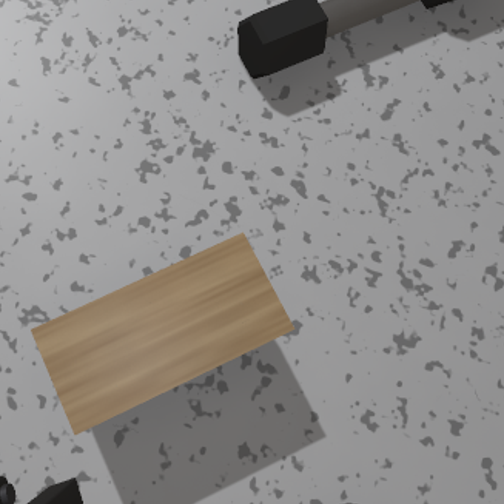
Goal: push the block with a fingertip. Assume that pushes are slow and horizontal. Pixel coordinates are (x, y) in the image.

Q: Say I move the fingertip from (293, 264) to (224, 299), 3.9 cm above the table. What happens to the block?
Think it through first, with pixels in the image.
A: In the image, it goes mostly left.
The center of mass is at (159, 333).
The push's line passes through the center of mass.
Pushing left, through the center of mass, slides it with almost no turn.
Answer: It slides along with almost no turn.
